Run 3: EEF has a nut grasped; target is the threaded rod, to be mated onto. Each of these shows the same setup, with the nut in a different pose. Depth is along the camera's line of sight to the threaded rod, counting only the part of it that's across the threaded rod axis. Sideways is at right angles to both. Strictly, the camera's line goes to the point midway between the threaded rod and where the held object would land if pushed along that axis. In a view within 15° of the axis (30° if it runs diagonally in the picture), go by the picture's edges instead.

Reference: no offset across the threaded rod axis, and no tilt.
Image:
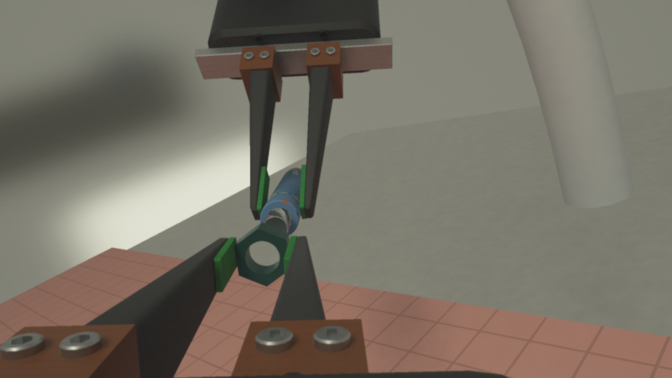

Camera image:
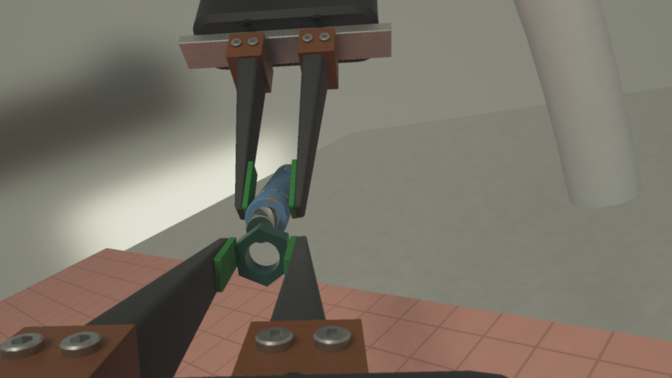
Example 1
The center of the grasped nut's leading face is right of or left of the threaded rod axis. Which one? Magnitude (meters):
Right, 0.0046 m
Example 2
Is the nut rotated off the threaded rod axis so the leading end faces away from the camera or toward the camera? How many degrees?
0 degrees
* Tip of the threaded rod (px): (260,229)
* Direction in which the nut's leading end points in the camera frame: [-0.01, -0.17, 0.99]
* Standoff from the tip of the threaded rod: 0.0085 m

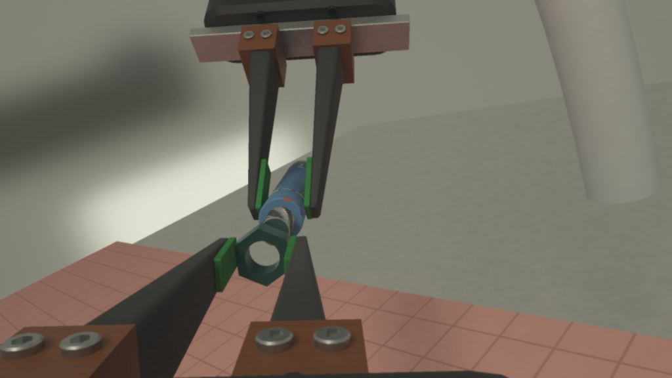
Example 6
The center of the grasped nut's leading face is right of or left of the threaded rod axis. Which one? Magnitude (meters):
Left, 0.0002 m
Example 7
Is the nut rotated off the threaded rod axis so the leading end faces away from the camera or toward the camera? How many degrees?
Away, 1 degree
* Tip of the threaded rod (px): (275,232)
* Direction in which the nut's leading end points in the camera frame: [-0.01, -0.17, 0.99]
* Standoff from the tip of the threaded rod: 0.0009 m

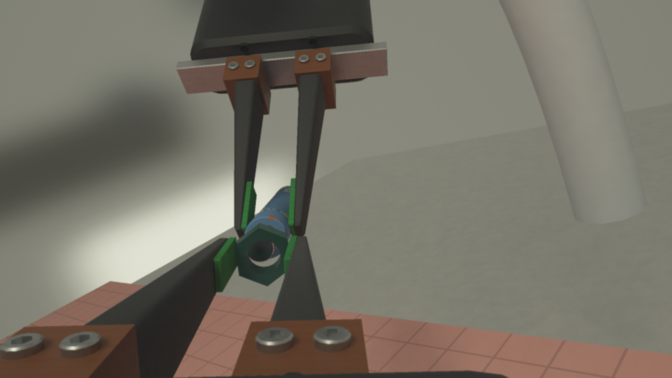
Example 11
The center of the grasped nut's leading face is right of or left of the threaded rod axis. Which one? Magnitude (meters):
Right, 0.0017 m
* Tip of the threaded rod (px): (259,248)
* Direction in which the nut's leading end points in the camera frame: [-0.10, -0.12, 0.99]
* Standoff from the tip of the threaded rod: 0.0049 m

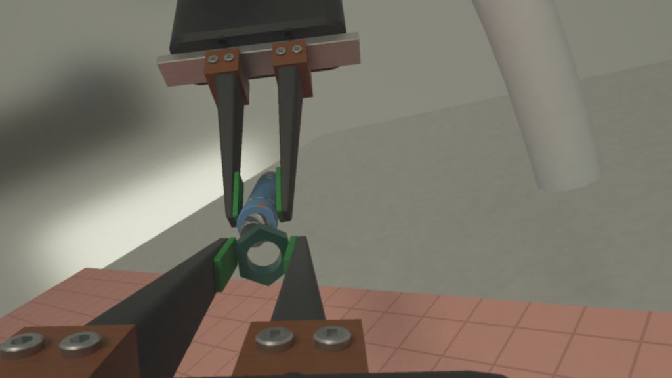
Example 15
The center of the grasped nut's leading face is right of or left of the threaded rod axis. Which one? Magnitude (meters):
Right, 0.0051 m
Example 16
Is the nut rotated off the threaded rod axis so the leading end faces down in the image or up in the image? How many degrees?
0 degrees
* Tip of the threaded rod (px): (253,235)
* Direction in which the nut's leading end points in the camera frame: [-0.16, -0.15, 0.98]
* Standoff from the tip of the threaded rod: 0.0211 m

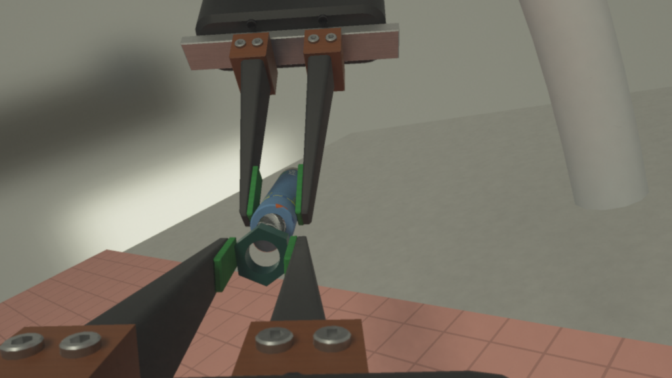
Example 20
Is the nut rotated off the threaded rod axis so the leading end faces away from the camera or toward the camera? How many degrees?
Away, 2 degrees
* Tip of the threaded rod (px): (266,238)
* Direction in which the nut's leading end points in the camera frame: [-0.01, -0.12, 0.99]
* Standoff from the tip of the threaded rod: 0.0016 m

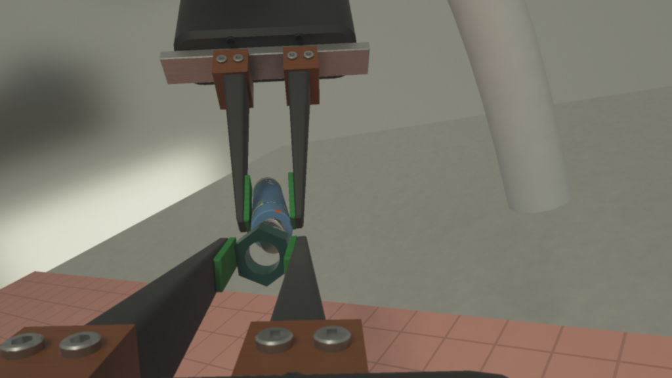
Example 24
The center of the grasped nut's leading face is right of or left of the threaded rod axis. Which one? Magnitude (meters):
Left, 0.0026 m
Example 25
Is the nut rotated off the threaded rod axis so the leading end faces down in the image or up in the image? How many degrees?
Up, 1 degree
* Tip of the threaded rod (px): (273,240)
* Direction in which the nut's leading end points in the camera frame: [-0.01, -0.17, 0.99]
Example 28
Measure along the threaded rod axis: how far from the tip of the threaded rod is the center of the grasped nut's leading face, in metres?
Unclear when looking along the axis: probably 0.0000 to 0.0170 m. A look from the side would settle it.

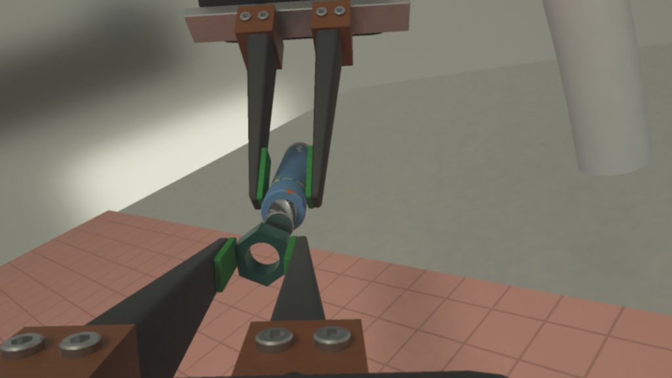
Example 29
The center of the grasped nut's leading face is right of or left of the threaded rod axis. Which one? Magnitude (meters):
Left, 0.0015 m
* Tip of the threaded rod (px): (278,226)
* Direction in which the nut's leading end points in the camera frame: [0.02, -0.25, 0.97]
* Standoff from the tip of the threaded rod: 0.0020 m
